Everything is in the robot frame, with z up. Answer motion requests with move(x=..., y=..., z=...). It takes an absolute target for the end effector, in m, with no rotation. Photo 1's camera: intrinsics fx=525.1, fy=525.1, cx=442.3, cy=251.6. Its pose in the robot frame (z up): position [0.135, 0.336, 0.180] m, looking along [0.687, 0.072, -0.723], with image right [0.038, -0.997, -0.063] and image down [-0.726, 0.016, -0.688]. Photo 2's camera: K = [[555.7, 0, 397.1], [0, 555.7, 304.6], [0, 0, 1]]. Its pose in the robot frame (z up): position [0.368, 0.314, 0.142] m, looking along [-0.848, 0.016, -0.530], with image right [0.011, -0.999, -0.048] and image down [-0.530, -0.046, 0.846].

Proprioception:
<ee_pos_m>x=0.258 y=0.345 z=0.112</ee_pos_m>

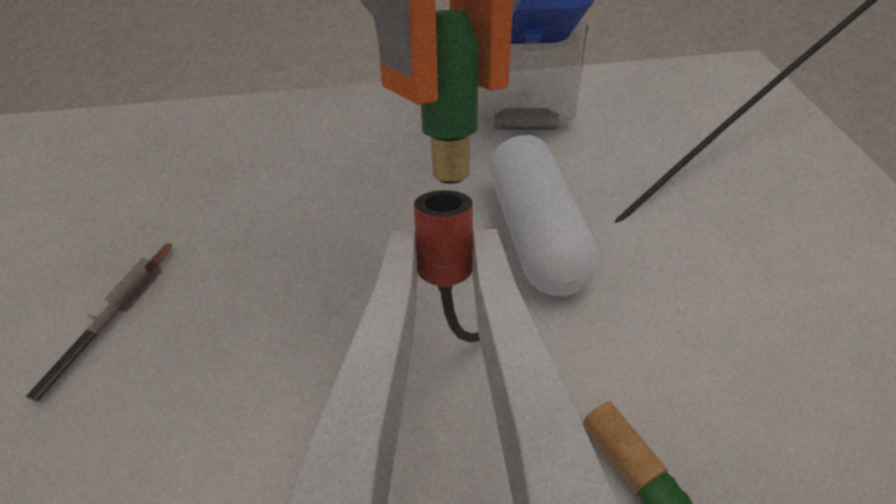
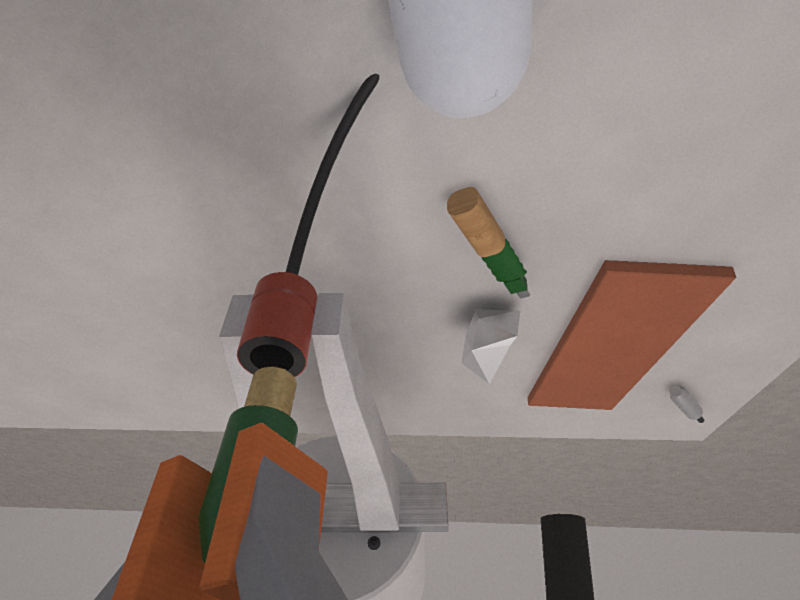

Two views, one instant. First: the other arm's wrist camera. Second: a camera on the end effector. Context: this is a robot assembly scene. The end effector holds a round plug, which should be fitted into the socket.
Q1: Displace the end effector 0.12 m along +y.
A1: move(x=0.258, y=0.465, z=0.112)

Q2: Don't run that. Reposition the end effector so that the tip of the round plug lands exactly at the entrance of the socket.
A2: move(x=0.255, y=0.348, z=0.106)
